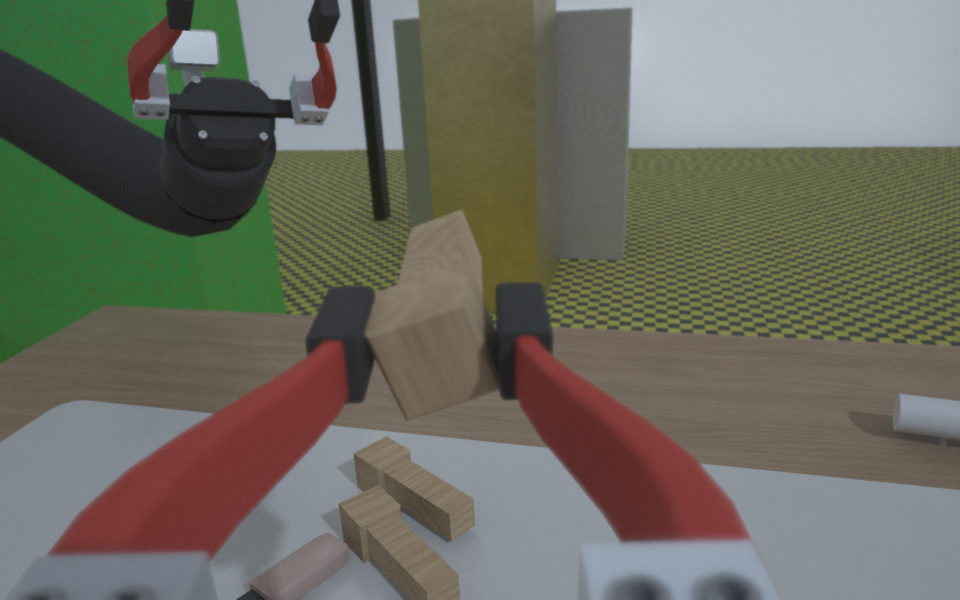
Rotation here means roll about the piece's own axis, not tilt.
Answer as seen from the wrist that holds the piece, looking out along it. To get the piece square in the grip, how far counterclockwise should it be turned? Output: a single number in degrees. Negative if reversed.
-20
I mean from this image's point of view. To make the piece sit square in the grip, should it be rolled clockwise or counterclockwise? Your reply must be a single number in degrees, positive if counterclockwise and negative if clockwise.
-20
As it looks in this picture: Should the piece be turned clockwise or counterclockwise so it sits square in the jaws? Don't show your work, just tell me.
Clockwise
